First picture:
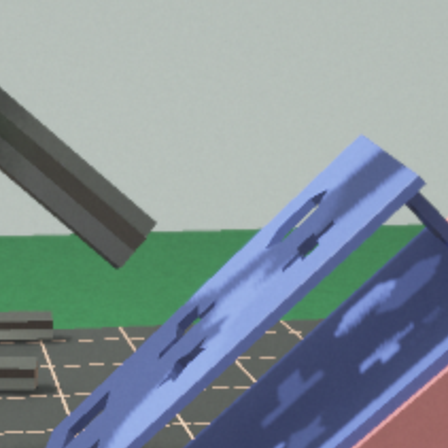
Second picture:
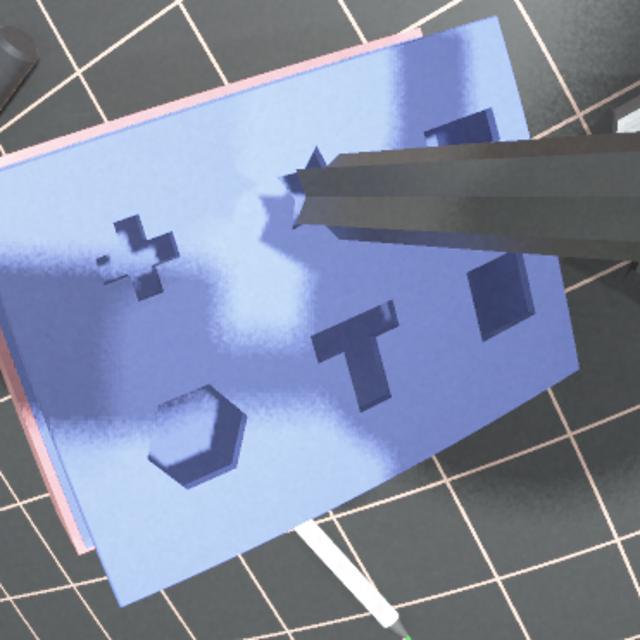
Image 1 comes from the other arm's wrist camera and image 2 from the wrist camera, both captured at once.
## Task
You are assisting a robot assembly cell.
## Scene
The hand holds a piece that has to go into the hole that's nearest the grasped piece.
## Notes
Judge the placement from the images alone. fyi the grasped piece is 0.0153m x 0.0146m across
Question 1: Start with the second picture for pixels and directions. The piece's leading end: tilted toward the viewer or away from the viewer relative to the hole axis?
toward

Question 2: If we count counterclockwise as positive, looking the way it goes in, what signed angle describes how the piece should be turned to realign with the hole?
18°

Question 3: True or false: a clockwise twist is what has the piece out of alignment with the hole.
True

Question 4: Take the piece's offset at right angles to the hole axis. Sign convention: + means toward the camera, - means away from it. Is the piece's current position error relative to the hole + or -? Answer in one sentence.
The error is +.

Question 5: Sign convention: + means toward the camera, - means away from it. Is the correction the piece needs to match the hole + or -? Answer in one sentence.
The correction is -.

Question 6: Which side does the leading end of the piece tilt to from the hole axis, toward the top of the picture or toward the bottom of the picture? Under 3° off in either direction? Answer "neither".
neither

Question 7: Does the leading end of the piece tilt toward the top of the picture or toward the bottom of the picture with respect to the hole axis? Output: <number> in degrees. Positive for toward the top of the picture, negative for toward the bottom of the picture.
-1
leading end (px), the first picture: (136, 248)
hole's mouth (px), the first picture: (183, 363)
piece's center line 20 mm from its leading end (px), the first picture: (72, 194)
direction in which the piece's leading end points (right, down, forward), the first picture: [0.76, 0.64, 0.11]
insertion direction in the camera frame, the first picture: [0.72, 0.68, 0.15]
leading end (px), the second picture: (327, 196)
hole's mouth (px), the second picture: (316, 191)
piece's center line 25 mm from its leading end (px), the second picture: (414, 196)
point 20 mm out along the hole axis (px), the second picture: (364, 192)
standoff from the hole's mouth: 0.0292 m
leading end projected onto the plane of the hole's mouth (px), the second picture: (260, 195)
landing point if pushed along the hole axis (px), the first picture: (220, 332)
